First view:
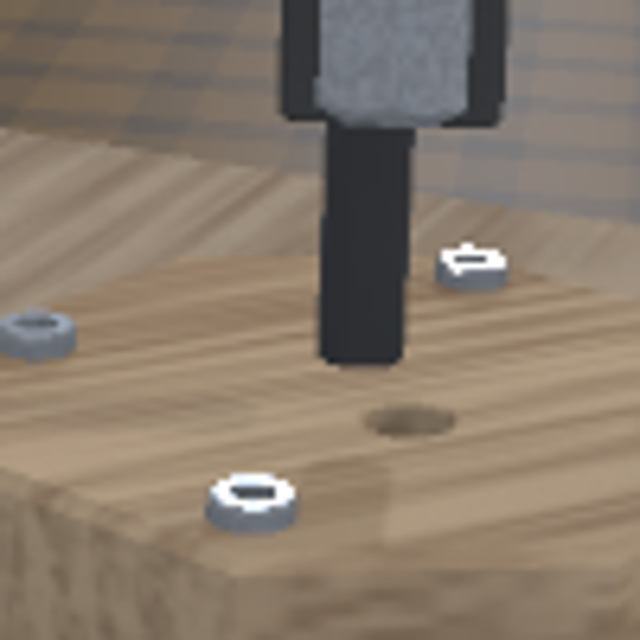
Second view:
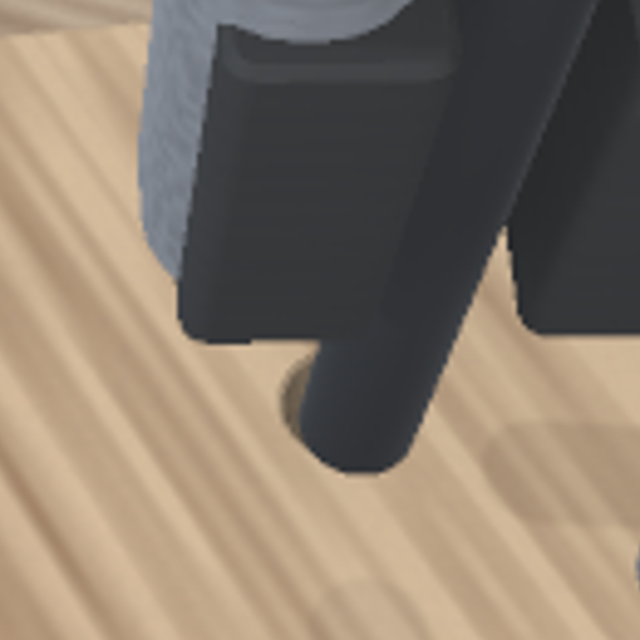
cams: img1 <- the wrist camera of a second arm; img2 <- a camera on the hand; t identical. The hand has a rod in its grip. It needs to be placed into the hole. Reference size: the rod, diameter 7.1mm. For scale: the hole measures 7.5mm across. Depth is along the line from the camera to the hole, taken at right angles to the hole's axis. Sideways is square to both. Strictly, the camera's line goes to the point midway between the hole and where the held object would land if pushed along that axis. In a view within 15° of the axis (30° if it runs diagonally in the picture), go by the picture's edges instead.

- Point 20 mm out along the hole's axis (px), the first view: [418, 185]
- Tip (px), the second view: [357, 422]
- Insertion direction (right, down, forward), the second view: [-0.01, 0.44, 0.90]
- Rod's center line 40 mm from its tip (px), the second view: [504, 6]
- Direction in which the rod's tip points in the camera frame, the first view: [-0.07, 0.95, 0.30]
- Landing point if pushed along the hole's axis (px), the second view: [343, 461]
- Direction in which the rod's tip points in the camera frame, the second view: [-0.01, 0.44, 0.90]
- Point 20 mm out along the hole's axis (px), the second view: [397, 239]
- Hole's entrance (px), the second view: [342, 404]
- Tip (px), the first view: [360, 353]
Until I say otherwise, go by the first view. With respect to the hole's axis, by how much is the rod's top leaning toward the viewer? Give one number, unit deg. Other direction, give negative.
0
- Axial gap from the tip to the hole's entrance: 5 mm
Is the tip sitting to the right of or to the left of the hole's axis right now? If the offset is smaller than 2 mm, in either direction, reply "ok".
Left
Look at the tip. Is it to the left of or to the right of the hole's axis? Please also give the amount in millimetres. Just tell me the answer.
Left, 4 mm
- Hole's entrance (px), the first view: [406, 419]
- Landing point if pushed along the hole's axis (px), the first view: [357, 416]
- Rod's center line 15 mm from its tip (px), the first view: [368, 177]
